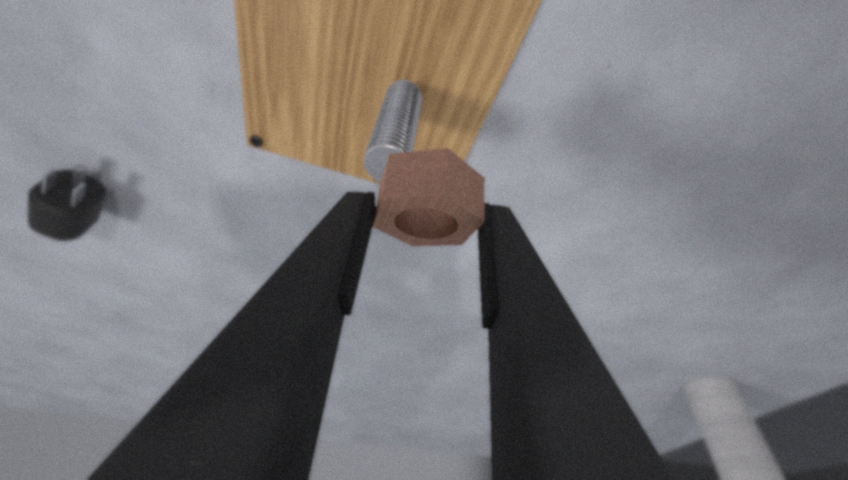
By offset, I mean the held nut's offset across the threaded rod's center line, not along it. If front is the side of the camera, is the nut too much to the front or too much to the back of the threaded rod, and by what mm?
Too much to the front, 12 mm.

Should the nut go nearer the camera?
No

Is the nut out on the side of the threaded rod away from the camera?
No

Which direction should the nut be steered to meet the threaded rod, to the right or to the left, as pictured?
It should be steered to the left.

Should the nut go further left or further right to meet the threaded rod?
left

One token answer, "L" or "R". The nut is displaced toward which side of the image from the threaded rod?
R

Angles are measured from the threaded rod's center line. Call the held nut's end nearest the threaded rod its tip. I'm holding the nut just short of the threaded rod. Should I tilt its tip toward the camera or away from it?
Away from the camera.

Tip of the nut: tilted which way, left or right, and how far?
2.6° to the left

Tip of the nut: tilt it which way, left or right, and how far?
2.6° to the right
